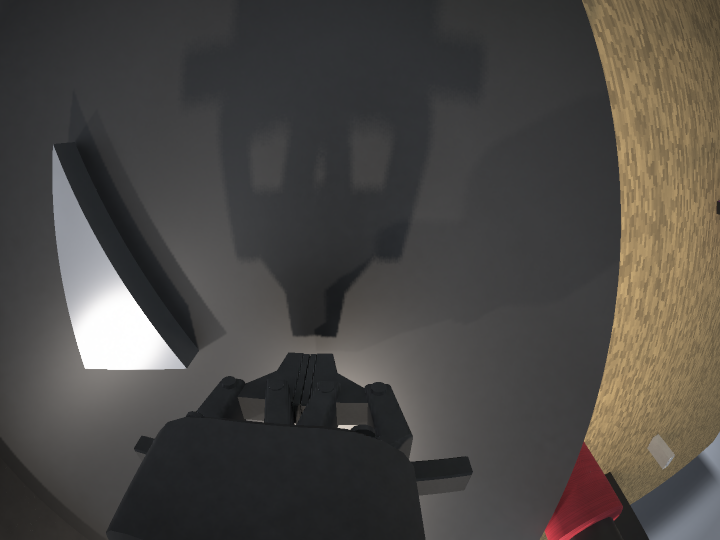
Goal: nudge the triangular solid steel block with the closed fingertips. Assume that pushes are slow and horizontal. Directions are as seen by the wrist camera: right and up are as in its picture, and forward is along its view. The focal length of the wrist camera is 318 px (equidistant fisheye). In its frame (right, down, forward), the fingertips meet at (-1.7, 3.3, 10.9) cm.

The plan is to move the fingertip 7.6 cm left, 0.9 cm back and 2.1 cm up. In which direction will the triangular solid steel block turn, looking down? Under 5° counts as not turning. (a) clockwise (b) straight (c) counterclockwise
a
